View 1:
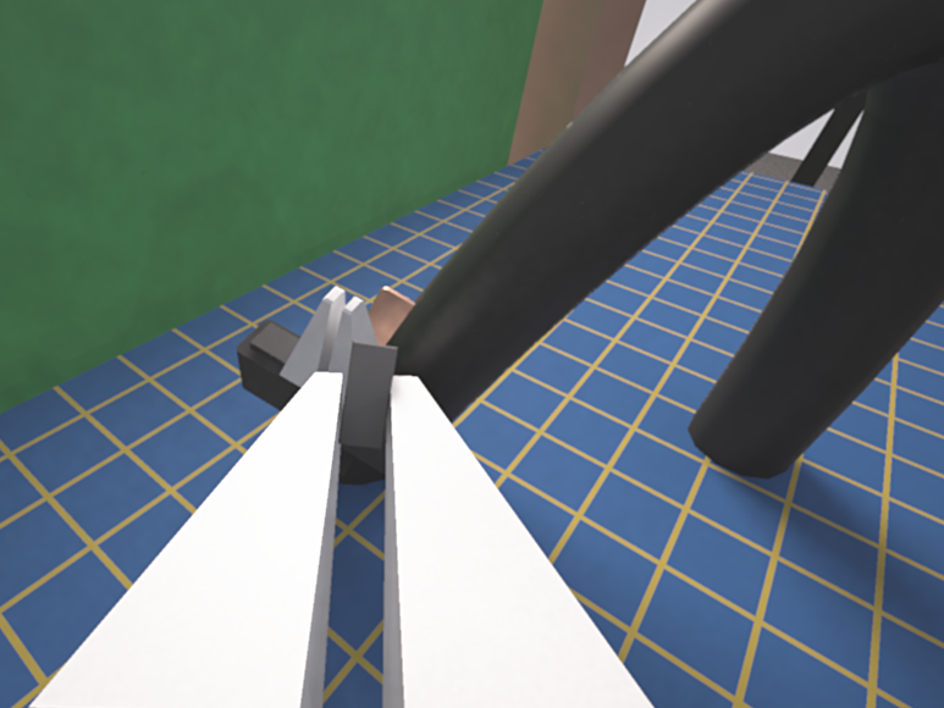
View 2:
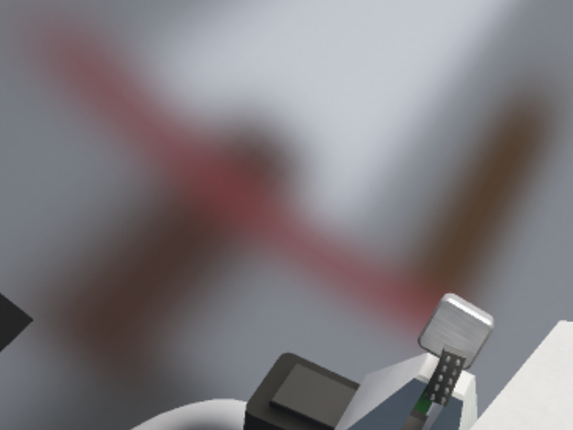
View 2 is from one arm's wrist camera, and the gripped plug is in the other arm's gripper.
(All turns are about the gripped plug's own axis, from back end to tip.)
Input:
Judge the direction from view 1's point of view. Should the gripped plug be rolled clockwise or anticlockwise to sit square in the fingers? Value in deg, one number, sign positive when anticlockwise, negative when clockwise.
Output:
+6
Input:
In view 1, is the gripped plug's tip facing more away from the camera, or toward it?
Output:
away
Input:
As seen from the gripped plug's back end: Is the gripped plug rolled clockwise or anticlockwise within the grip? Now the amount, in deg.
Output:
6 degrees clockwise
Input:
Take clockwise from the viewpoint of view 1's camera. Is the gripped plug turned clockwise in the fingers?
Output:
yes
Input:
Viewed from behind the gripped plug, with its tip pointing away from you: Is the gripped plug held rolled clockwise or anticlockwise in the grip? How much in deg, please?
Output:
6 degrees clockwise
